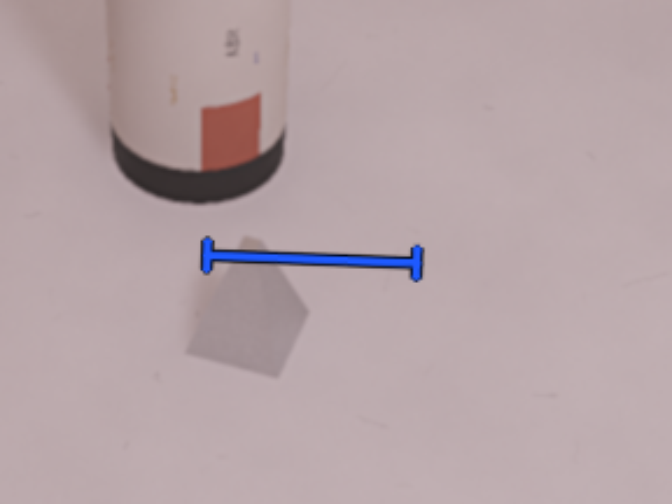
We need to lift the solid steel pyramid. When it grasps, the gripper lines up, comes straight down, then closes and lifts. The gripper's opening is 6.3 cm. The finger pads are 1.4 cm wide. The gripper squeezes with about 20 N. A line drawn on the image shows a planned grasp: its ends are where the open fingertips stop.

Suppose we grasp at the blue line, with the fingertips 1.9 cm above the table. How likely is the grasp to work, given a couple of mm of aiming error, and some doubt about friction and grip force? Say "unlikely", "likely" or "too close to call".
unlikely
